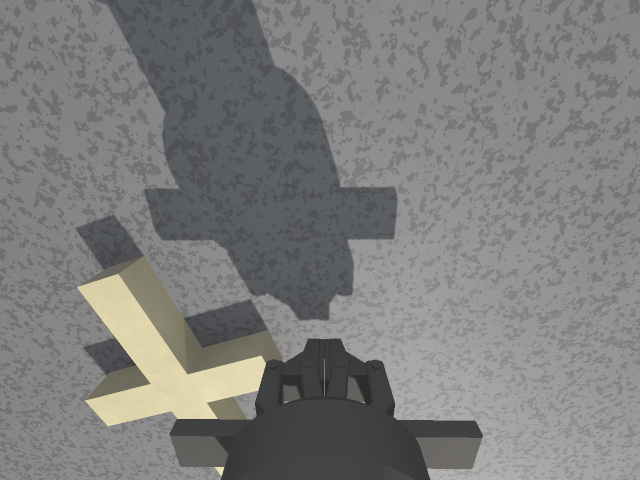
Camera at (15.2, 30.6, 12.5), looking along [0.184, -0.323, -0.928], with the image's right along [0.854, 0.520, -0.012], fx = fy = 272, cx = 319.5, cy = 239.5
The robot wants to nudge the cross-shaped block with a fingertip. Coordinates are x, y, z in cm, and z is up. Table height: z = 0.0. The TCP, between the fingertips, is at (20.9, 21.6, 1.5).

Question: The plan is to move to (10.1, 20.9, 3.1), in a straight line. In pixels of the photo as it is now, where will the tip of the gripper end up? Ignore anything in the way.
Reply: (86, 282)

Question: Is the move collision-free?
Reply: Yes.

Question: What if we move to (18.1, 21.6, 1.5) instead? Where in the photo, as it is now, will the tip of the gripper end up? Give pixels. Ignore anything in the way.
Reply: (277, 328)

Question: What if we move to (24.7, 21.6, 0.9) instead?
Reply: (381, 370)

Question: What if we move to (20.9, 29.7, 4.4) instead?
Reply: (455, 253)

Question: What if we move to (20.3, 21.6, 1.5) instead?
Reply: (314, 346)
